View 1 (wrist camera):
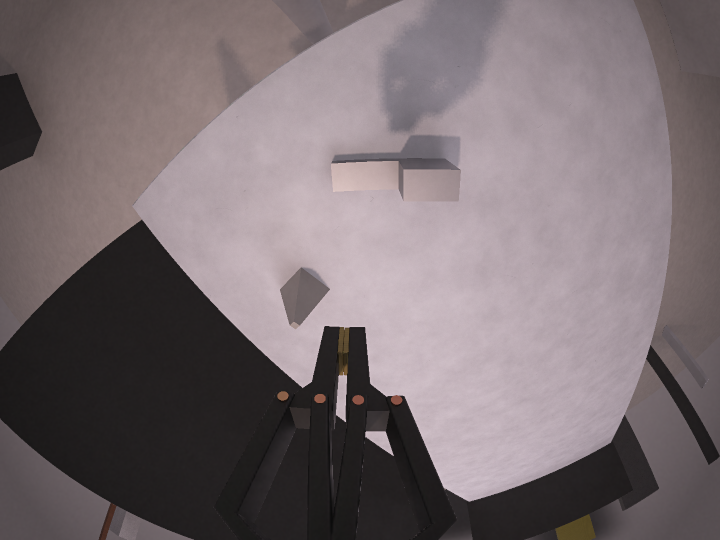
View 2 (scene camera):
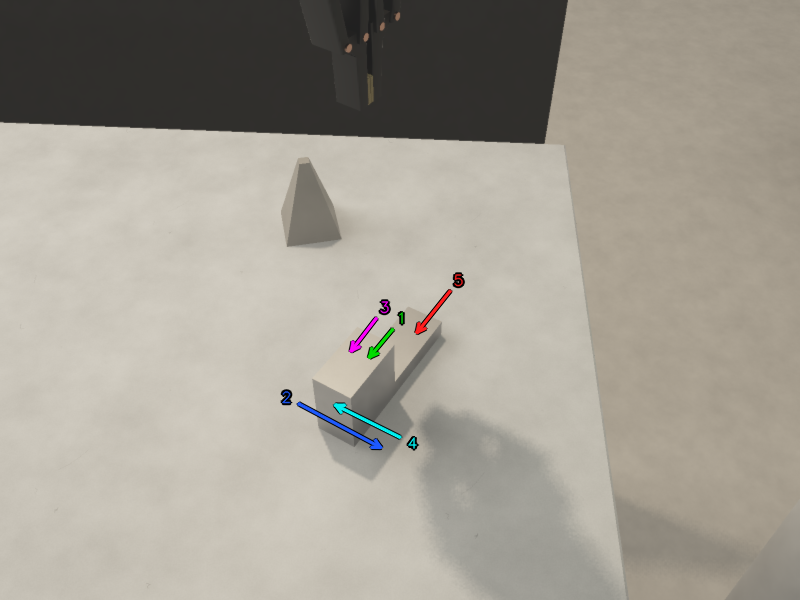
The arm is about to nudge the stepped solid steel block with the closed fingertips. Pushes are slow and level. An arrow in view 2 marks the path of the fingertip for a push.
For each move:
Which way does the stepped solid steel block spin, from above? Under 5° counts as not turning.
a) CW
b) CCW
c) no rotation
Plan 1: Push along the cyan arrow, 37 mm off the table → a
